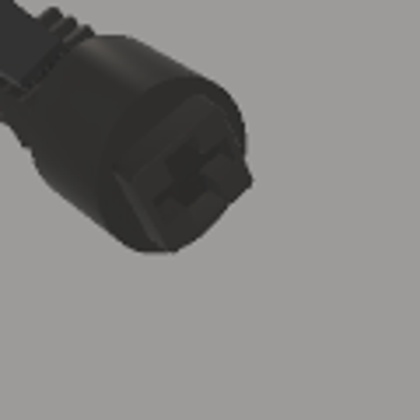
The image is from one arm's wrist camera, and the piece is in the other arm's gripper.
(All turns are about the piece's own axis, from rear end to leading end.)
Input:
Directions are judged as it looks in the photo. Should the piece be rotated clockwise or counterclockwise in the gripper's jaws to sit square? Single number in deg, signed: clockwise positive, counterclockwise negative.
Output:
-8.2
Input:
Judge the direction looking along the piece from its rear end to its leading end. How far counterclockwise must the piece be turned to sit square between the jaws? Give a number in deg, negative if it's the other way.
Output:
-8.2
